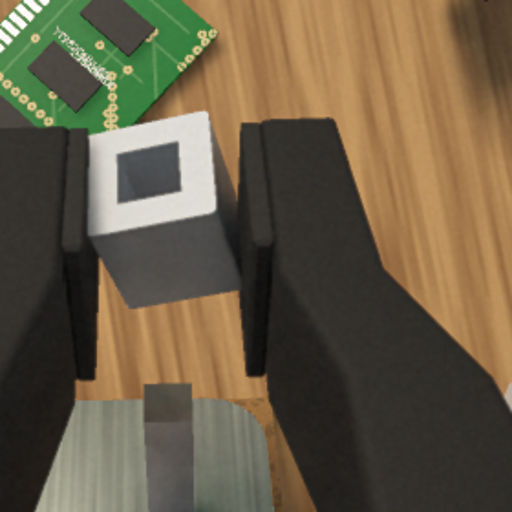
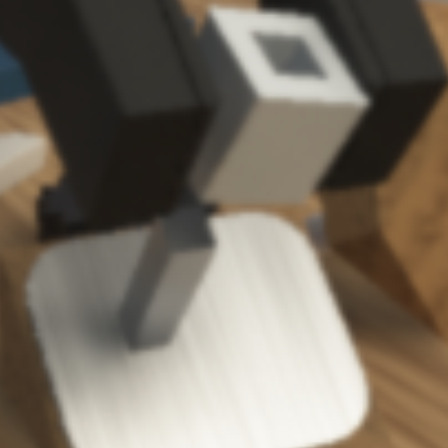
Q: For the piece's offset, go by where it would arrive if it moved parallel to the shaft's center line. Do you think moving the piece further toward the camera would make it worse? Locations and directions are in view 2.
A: Yes

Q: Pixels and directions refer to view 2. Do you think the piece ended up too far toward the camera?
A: Yes

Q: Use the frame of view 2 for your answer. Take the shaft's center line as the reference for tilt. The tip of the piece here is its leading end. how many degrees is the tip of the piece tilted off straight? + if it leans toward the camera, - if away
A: +17°

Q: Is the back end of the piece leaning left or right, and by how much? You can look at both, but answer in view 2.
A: Right, 4°

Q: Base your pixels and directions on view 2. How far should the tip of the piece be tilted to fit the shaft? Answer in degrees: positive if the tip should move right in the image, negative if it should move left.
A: +4°

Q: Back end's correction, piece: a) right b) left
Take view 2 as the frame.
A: b
